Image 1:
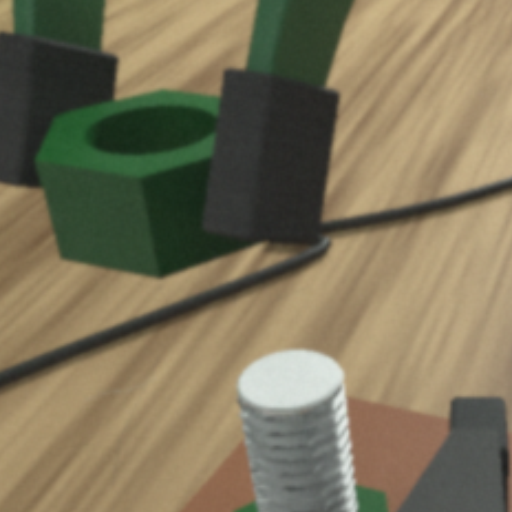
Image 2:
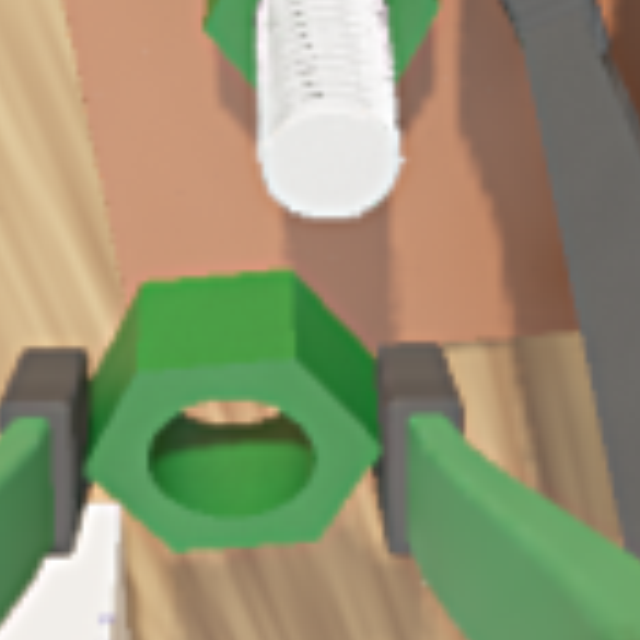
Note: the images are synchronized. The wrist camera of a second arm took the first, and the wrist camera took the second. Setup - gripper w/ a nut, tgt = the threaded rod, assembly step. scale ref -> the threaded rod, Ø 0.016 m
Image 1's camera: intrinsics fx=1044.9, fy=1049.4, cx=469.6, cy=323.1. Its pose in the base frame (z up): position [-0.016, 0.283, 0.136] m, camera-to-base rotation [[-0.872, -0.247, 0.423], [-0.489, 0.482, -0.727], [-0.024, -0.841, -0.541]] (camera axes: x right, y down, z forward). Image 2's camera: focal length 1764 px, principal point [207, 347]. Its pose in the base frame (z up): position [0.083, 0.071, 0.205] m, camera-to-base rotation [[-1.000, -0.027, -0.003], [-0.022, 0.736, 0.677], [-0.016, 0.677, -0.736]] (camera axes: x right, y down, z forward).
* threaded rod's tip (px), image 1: [289, 378]
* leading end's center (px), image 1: [170, 225]
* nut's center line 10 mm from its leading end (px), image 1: [156, 155]
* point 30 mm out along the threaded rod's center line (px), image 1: [262, 191]
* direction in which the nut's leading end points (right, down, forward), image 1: [0.01, 0.84, 0.54]
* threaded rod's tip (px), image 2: [330, 166]
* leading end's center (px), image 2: [231, 367]
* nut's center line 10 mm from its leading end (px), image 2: [231, 435]
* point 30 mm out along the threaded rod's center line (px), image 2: [341, 348]
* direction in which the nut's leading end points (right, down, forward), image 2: [0.01, -0.67, 0.74]
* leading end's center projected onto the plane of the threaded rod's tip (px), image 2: [232, 213]
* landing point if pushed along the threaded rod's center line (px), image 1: [201, 383]
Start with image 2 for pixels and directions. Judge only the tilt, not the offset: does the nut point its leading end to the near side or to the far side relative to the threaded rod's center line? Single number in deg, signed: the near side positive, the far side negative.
-1
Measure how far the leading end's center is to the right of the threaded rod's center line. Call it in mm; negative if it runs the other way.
-11.1
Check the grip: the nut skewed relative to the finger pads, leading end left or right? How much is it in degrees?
0°
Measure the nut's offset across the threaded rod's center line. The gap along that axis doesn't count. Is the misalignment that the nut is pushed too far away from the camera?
Yes
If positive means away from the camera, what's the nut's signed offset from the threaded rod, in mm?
+6.2 mm
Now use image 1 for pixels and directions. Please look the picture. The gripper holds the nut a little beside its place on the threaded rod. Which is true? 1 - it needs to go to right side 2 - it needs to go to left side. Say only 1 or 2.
1
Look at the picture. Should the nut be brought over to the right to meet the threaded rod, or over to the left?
right
